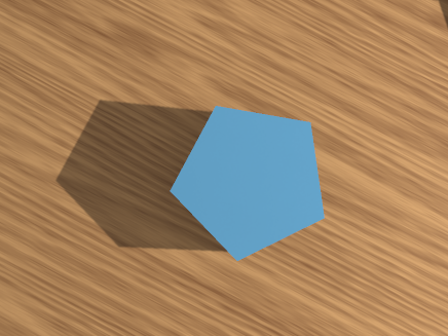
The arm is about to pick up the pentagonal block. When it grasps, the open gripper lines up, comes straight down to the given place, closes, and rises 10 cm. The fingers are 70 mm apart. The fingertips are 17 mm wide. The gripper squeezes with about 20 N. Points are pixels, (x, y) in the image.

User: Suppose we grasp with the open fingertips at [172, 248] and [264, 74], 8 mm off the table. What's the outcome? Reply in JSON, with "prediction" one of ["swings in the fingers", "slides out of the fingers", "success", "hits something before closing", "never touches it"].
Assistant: {"prediction": "success"}
